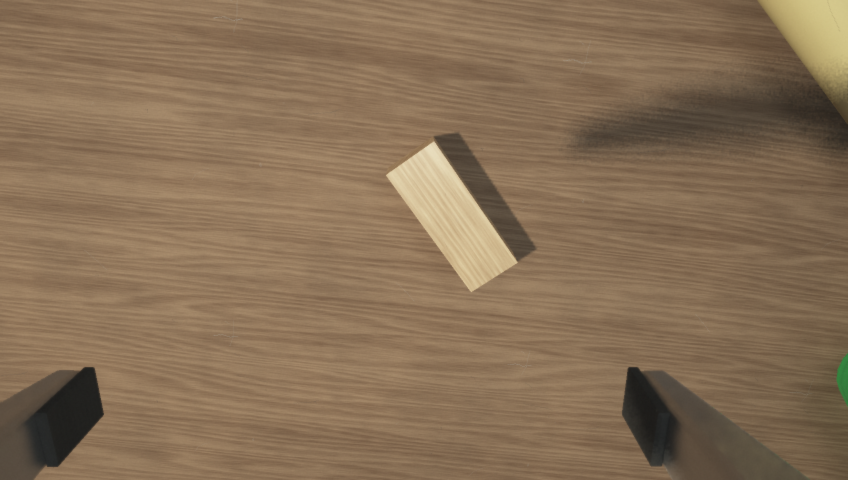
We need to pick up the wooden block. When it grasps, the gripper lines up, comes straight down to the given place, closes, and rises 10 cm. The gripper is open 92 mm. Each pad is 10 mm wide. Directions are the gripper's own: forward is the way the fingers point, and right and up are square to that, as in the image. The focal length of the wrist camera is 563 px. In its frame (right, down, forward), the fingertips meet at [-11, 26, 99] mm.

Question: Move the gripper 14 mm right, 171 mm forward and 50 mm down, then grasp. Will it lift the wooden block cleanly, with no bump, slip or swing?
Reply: No.

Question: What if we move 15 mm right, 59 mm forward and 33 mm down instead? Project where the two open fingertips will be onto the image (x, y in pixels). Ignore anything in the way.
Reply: [278, 374] and [591, 374]

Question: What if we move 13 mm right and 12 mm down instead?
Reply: [182, 446] and [685, 446]

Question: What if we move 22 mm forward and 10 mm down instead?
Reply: [163, 374] and [584, 374]

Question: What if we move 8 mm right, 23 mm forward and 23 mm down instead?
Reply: [210, 422] and [614, 422]

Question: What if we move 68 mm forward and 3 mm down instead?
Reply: [228, 269] and [542, 269]

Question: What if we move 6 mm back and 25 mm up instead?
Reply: [51, 267] and [655, 268]
